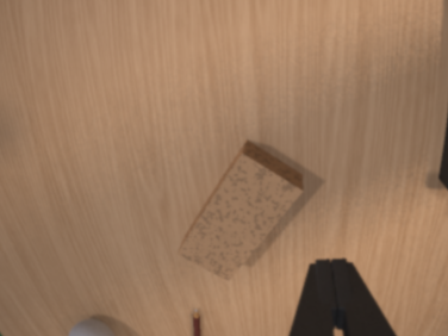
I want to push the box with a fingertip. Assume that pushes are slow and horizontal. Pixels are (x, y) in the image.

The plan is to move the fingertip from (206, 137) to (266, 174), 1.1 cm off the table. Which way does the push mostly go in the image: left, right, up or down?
right

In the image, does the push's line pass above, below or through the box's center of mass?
Above it

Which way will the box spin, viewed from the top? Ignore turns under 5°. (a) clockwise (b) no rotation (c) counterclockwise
a
